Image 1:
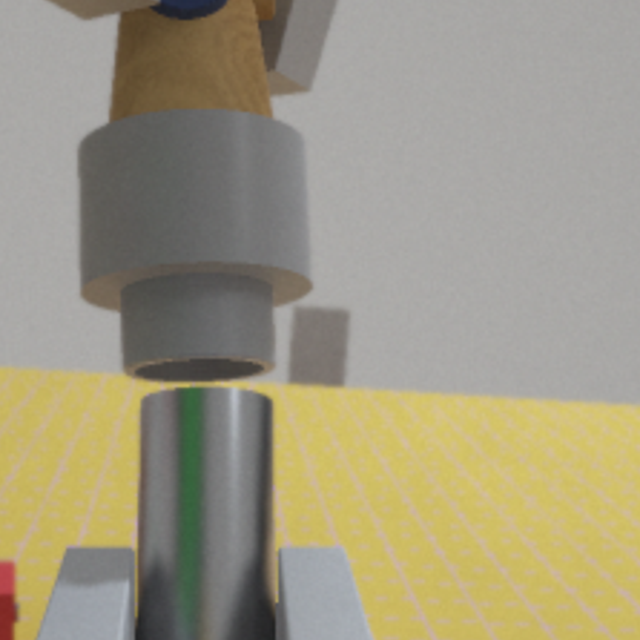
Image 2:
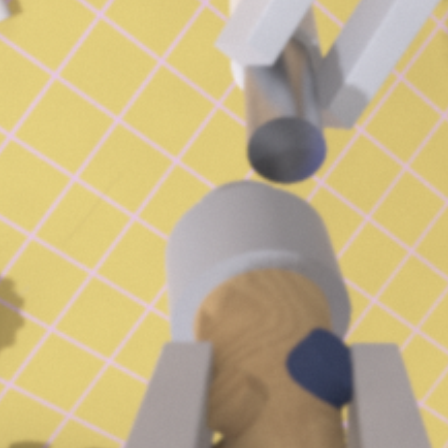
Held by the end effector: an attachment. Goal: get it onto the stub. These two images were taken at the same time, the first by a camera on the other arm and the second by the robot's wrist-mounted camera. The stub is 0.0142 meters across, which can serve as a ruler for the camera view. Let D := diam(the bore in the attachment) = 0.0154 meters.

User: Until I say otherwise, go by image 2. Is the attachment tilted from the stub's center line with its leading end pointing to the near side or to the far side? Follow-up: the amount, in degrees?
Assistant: far side, 2.2 degrees

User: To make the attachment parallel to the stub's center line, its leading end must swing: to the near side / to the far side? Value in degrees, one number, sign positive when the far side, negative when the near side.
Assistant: -2.2

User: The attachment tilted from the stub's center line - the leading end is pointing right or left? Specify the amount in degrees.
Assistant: left, 5.5 degrees

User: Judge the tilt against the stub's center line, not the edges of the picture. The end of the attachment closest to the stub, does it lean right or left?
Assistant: It leans left.

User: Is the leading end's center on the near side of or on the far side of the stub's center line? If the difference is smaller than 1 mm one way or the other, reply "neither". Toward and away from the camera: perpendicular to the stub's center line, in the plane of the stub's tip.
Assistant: far side

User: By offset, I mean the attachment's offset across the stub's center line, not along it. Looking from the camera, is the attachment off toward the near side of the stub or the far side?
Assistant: Far side
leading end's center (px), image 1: [199, 370]
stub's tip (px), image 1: [206, 403]
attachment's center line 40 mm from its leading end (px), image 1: [188, 53]
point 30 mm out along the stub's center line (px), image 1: [208, 146]
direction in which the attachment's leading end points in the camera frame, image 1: [0.04, 0.98, -0.19]
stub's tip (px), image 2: [286, 151]
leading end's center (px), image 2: [242, 223]
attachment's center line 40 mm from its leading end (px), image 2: [274, 382]
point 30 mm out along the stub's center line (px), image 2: [298, 259]
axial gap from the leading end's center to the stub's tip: 7.2 mm
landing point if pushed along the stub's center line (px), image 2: [241, 199]
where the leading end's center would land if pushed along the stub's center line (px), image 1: [198, 430]

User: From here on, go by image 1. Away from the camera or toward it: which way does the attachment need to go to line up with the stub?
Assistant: toward

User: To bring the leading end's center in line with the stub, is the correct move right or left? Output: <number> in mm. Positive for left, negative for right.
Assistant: -0.9

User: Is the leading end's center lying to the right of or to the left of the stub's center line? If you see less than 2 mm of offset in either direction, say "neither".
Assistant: neither
